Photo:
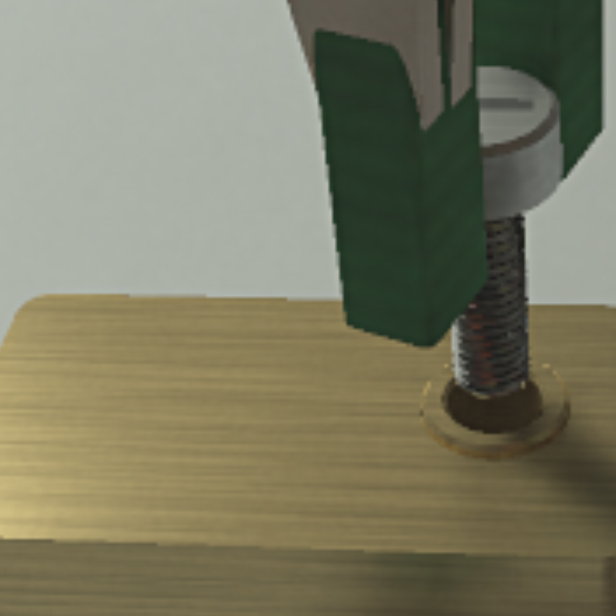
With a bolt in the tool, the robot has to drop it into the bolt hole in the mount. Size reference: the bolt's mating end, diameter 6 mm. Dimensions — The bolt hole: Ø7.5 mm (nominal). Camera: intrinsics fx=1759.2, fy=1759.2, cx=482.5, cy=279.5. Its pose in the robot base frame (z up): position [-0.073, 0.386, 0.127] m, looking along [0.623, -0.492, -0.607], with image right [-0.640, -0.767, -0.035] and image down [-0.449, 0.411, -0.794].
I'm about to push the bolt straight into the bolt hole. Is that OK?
Yes. It's lined up and straight, so slide it straight in.
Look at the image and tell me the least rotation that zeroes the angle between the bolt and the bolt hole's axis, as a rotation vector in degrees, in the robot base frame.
[1, 0, 0]
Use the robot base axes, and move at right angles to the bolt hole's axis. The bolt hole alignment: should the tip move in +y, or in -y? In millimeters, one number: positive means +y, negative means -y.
+0.1
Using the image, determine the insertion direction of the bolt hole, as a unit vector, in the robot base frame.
[0.00, 0.00, -1.00]
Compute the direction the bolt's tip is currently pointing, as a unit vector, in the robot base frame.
[0.01, -0.02, -1.00]
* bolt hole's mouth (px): (494, 397)
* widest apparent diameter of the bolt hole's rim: 96 px
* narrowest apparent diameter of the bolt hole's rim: 63 px
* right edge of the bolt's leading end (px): (529, 372)
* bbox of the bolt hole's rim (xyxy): [446, 366, 542, 429]
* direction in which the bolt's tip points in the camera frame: [0.04, 0.78, 0.62]
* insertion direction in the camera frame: [0.04, 0.79, 0.61]
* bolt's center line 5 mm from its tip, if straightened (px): (489, 324)
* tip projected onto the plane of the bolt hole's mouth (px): (492, 395)
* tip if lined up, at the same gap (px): (494, 376)
